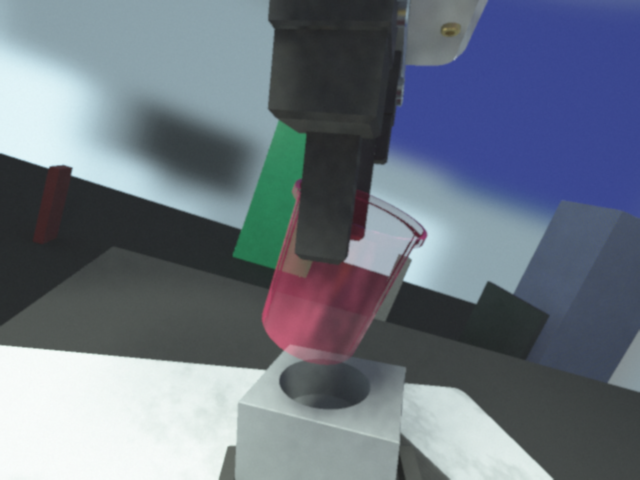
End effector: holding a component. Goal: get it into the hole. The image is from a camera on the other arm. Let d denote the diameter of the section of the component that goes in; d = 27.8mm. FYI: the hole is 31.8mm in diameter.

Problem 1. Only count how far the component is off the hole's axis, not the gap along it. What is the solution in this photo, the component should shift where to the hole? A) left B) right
B
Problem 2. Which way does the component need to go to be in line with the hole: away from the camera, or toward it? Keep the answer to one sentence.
It needs to go away from the camera.
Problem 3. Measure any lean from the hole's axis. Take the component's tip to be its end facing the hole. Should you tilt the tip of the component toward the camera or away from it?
toward
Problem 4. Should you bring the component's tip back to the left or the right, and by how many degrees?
The right, 16°
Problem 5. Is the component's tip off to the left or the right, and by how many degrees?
The left, 16°
